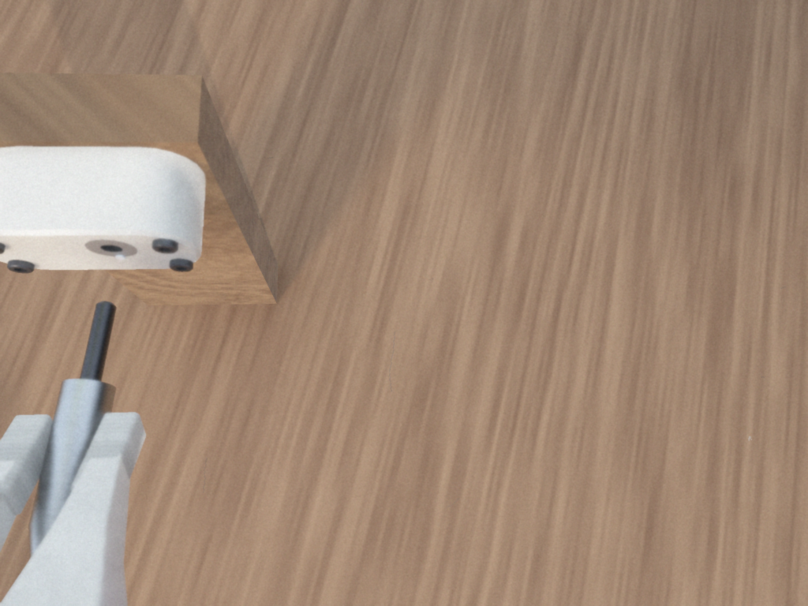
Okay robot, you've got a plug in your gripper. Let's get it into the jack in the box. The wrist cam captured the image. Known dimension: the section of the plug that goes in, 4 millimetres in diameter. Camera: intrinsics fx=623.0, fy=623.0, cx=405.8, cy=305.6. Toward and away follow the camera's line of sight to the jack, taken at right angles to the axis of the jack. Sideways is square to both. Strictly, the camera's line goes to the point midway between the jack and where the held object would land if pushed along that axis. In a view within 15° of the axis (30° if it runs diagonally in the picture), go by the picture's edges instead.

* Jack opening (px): (111, 248)
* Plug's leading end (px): (106, 303)
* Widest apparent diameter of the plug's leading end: 14 px
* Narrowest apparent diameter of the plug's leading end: 4 px
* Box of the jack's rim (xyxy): [100, 244, 122, 252]
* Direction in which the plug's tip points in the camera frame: [0.01, -0.92, 0.38]
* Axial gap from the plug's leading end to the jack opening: 12.7 mm
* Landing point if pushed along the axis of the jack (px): (112, 247)
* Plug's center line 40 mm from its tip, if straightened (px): (86, 499)

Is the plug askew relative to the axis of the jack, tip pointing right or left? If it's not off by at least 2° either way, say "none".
Right

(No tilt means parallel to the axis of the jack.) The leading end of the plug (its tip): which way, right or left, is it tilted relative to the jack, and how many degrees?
Right, 5.3°

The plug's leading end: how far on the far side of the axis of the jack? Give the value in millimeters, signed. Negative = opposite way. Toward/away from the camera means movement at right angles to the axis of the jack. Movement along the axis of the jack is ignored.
-0.6

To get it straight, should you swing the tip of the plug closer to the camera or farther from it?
closer

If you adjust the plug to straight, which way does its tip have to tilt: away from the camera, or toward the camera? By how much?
Toward the camera, 5.0 degrees

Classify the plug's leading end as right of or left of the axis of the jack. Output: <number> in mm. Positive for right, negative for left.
0.2
